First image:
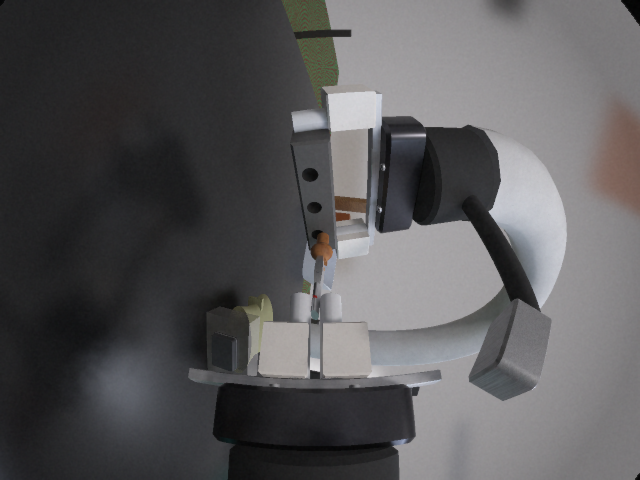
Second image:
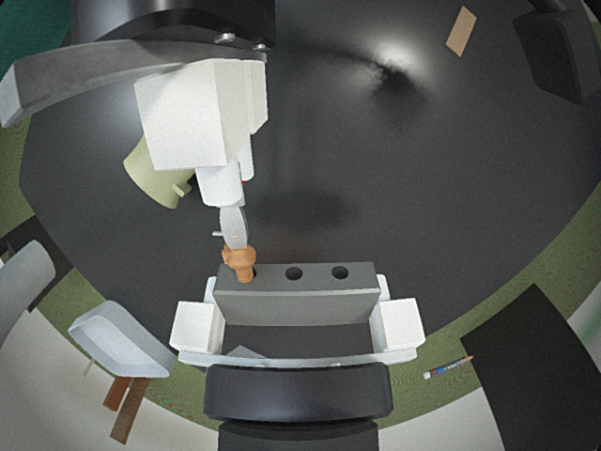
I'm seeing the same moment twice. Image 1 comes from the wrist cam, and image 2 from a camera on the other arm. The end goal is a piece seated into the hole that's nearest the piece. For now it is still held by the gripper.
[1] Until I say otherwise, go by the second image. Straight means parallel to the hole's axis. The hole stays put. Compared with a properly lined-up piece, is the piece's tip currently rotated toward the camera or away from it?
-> The tip is rotated 5° toward the camera.

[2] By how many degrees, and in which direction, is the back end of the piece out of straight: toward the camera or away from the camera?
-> 5°, away from the camera

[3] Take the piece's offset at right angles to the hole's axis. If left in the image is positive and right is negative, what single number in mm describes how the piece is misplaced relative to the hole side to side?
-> +2 mm

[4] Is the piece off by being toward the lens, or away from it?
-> Toward the lens, 3 mm.

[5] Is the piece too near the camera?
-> Yes
